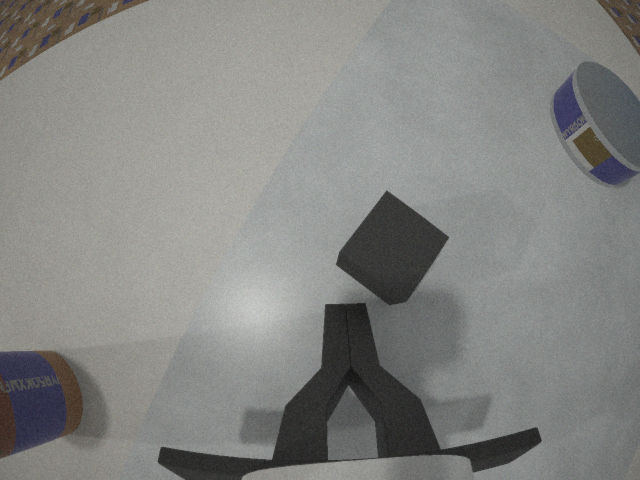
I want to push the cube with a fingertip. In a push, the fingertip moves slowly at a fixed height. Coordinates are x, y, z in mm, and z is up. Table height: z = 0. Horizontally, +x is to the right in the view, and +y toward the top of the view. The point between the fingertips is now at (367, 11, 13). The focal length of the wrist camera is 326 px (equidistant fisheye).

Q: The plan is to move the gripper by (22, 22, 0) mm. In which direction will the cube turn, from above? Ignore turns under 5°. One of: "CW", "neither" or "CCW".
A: CCW

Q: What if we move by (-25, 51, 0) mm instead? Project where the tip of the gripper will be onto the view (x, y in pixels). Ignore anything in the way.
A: (287, 200)

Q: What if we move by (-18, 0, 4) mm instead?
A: (301, 315)

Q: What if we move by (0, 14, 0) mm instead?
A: (344, 282)

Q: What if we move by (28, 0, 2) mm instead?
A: (410, 313)
